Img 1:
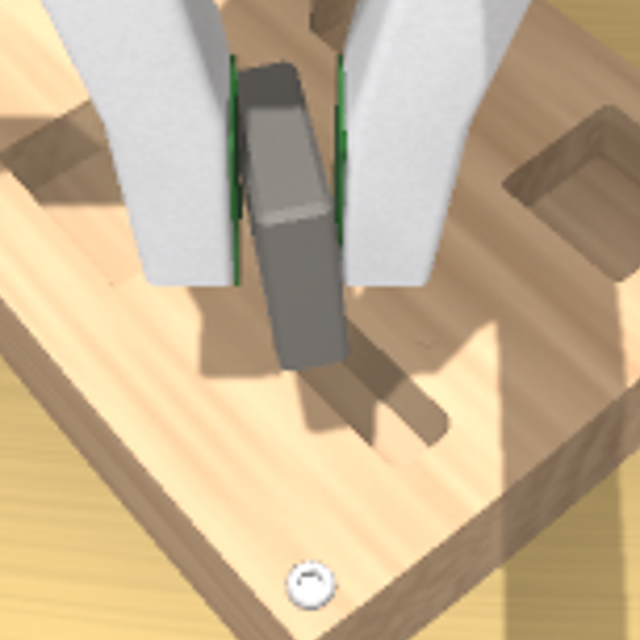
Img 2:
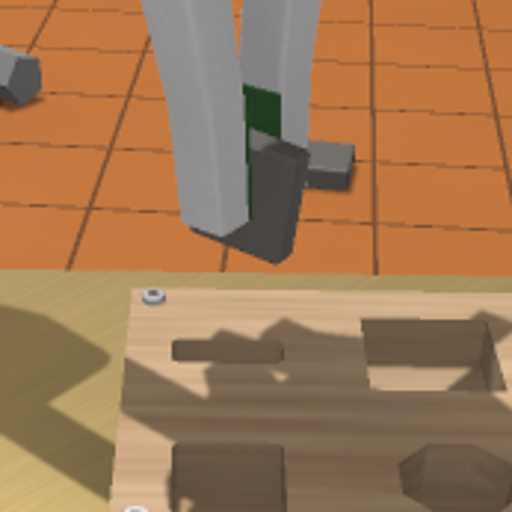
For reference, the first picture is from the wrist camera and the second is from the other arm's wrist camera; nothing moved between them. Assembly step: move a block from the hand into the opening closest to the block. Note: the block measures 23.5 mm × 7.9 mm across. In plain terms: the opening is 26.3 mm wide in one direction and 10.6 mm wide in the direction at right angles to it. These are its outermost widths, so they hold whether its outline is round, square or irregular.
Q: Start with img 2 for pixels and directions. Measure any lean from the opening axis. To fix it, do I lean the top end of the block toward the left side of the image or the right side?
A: Left side
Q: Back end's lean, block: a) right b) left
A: a
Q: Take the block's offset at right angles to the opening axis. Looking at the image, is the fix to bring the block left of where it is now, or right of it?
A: The fix is to bring it left.
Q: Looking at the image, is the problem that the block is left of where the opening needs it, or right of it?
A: It's right of it.
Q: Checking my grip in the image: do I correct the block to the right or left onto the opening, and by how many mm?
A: Left, 2 mm
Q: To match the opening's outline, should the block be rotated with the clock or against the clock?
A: against
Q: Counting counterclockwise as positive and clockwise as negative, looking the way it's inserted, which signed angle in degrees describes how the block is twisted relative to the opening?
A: -29°
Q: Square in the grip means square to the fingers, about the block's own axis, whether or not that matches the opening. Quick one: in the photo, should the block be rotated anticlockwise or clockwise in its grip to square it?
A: It should be rotated clockwise in its grip.
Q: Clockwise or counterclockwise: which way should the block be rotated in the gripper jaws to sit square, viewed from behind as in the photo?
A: Clockwise
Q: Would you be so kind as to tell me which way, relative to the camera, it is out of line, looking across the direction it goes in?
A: Away from the camera
